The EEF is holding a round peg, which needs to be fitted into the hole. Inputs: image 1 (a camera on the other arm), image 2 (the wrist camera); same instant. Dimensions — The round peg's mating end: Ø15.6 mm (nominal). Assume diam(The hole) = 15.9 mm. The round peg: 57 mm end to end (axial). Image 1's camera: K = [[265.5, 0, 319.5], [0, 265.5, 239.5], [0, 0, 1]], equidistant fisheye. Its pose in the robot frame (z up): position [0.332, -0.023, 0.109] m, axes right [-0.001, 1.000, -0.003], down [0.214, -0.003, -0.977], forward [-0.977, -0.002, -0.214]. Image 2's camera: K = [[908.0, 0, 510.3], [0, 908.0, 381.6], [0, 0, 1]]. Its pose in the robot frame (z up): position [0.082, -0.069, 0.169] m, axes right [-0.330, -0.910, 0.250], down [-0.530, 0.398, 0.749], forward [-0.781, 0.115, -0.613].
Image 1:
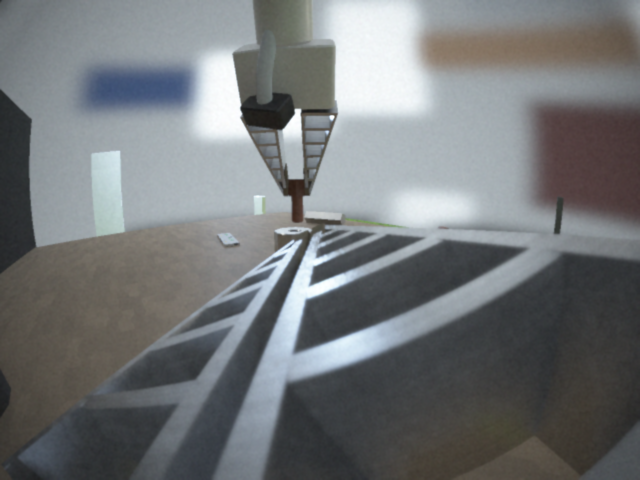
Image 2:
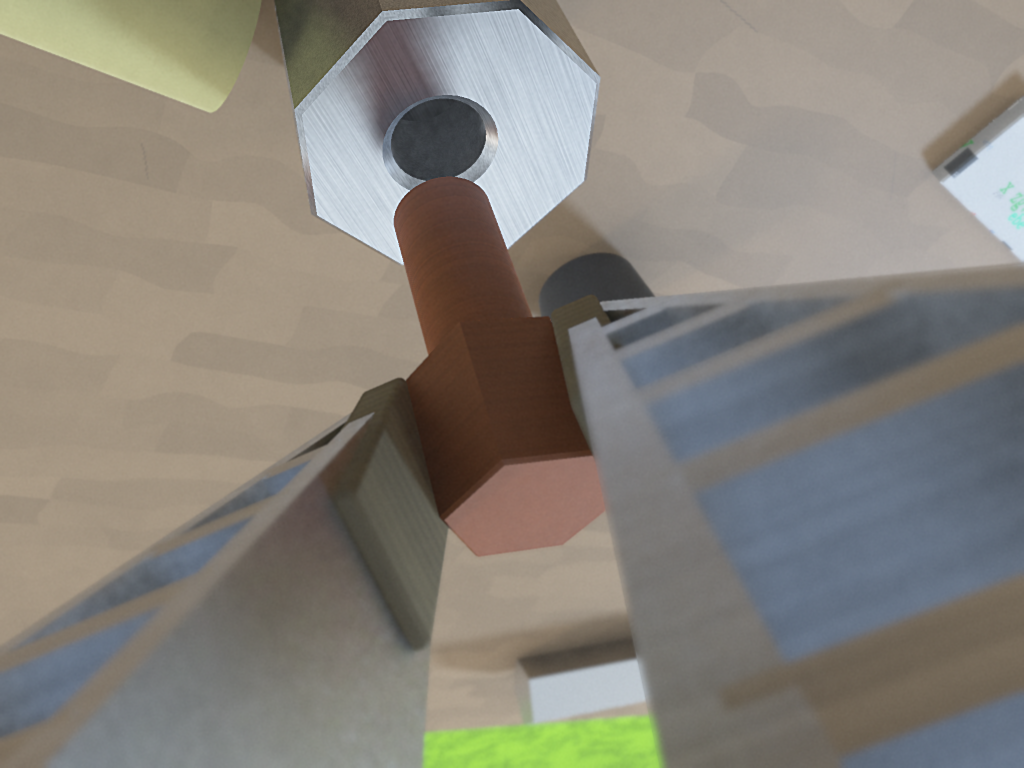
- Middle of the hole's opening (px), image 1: (294, 230)
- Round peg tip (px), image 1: (297, 222)
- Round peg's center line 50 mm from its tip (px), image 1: (297, 184)
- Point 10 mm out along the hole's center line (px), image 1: (294, 223)
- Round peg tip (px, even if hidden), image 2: (440, 210)
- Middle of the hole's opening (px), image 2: (441, 147)
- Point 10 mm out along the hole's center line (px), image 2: (454, 185)
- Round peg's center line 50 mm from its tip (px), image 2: (521, 464)
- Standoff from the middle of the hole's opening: 10.7 mm
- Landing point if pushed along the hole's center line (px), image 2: (427, 169)
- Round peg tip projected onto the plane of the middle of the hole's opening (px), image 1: (297, 230)
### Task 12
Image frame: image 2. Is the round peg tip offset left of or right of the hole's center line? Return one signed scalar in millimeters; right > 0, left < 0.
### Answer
-3.3
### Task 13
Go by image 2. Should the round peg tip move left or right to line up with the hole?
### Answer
Right
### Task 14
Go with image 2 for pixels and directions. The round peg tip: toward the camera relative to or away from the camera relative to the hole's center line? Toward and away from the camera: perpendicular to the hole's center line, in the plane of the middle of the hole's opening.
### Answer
Away
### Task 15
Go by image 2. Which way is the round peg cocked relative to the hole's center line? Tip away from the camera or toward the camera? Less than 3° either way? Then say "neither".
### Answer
neither
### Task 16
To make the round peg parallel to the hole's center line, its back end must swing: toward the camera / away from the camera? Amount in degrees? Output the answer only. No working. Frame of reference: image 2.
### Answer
0°
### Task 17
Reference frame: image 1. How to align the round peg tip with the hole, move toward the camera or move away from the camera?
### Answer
Toward
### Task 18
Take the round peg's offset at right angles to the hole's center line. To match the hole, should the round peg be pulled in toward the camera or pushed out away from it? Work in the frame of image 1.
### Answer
Pulled in
